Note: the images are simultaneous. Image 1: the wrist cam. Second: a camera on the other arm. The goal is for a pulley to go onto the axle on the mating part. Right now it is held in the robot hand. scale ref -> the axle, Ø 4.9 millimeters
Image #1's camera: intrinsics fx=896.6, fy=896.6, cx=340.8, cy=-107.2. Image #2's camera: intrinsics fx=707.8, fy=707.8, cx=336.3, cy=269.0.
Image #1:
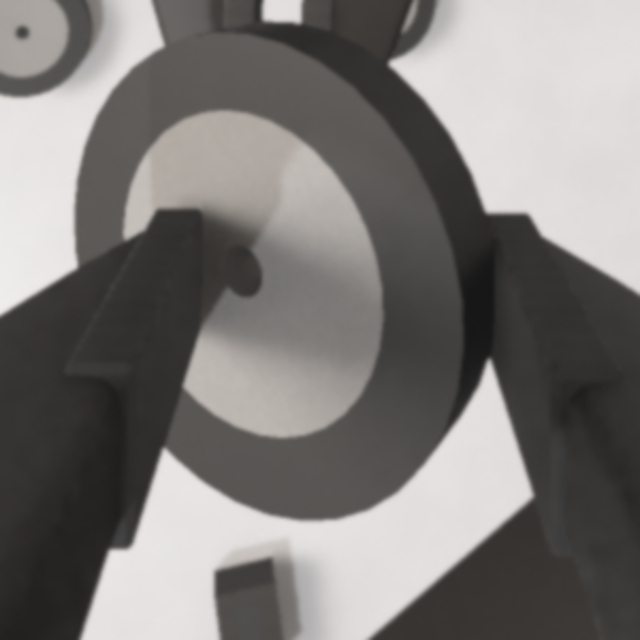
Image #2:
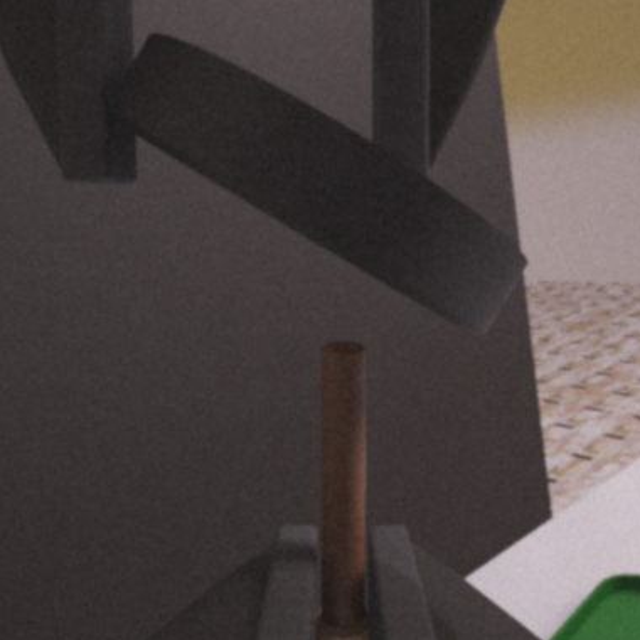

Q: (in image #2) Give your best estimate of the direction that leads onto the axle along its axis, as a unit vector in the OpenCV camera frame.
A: [0.00, 0.99, 0.14]

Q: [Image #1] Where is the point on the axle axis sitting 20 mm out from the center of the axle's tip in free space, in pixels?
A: (239, 232)

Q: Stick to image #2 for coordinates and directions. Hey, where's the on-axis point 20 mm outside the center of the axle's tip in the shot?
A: (343, 160)

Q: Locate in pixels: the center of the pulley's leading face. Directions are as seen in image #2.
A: (297, 228)

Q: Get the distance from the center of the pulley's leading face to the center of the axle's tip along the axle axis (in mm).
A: 12.6

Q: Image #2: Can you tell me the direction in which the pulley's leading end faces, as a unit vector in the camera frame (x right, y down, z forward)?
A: [-0.51, 0.86, 0.03]

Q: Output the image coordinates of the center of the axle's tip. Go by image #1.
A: (258, 176)

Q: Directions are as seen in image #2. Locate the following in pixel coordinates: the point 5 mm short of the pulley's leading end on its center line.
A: (320, 190)

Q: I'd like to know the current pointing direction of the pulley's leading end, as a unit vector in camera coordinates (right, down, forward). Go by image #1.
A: [0.51, -0.02, 0.86]

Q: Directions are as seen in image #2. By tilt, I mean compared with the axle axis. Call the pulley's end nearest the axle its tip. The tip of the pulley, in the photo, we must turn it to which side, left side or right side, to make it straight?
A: right

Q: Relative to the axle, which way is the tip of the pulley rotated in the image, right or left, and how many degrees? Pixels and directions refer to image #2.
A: Left, 31 degrees

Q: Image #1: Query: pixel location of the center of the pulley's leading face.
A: (293, 238)

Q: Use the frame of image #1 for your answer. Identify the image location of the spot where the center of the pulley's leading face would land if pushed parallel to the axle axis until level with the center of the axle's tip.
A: (298, 203)

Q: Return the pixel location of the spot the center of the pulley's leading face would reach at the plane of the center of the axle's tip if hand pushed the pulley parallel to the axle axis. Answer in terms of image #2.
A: (298, 339)

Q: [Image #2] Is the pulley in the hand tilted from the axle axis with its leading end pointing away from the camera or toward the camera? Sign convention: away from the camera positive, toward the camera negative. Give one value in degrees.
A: -5

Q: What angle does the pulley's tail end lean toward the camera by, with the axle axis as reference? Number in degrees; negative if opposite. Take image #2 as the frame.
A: -5

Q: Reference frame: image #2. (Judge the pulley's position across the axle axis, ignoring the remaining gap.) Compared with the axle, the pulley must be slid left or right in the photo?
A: Right

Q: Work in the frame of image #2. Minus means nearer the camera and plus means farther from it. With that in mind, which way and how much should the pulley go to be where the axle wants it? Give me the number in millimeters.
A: -3.0 mm

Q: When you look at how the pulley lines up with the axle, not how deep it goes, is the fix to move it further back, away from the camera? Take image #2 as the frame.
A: No

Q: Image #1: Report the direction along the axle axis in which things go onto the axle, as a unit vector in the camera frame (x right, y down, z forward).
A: [0.00, 0.04, 1.00]

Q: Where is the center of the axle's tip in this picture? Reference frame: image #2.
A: (343, 345)

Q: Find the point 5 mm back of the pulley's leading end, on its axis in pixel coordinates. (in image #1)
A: (265, 256)
